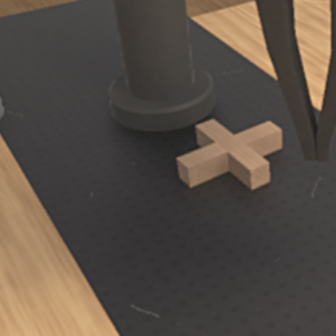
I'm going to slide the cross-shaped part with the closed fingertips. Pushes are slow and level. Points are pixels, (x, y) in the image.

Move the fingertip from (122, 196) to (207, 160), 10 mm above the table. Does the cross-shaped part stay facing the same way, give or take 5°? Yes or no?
Yes
